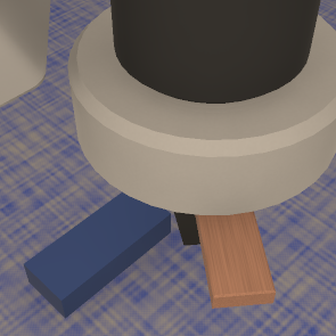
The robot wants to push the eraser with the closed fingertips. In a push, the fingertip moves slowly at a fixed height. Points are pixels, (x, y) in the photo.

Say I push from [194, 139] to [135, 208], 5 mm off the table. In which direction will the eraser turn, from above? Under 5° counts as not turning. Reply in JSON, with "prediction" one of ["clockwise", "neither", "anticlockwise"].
{"prediction": "neither"}
